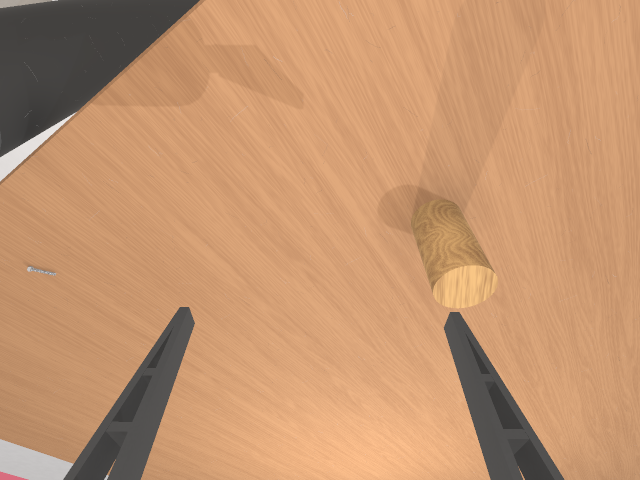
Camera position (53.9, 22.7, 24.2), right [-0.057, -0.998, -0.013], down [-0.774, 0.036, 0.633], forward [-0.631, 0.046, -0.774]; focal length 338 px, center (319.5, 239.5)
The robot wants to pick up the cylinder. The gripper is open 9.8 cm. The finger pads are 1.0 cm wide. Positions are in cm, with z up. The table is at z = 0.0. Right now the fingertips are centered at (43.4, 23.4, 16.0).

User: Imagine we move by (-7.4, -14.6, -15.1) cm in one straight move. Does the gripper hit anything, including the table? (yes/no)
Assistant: yes

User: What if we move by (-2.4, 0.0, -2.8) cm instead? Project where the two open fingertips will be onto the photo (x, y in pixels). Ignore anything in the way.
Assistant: (223, 300) and (422, 303)

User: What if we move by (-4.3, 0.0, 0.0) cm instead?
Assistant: (219, 374) and (430, 378)

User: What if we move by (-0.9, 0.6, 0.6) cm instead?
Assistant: (180, 342) and (431, 346)

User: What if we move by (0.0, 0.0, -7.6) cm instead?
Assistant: (233, 205) and (408, 208)
